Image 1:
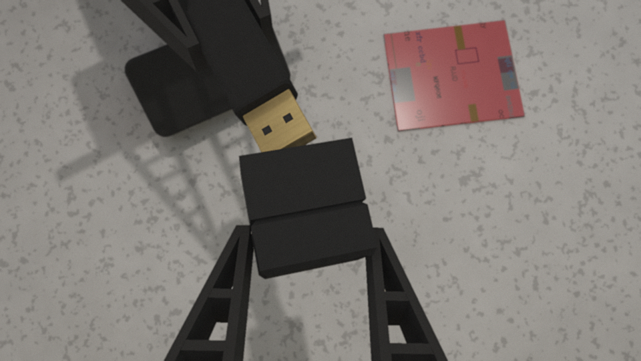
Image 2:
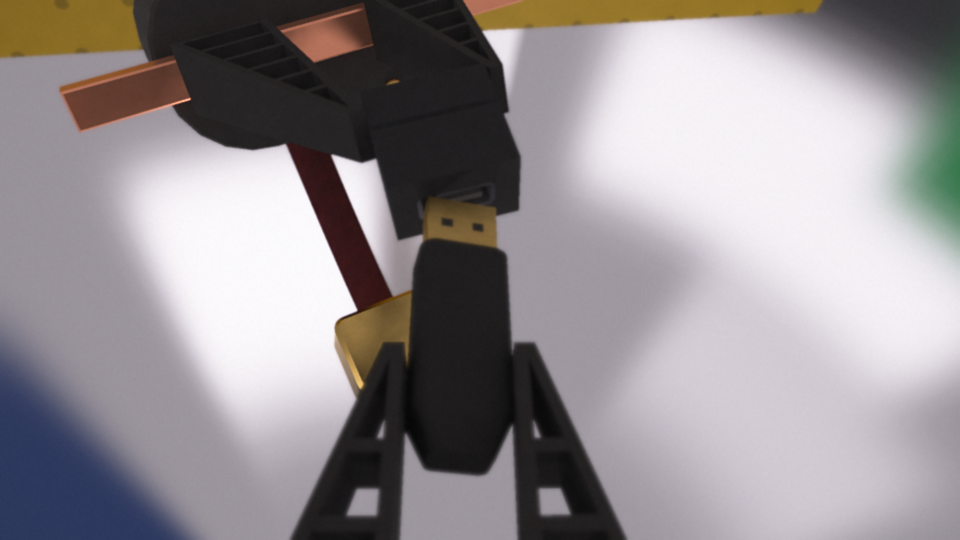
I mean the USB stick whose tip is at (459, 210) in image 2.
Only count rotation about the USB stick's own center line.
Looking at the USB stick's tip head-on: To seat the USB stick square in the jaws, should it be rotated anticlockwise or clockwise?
Clockwise

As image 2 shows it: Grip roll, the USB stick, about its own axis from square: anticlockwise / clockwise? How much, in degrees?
Clockwise, 13 degrees
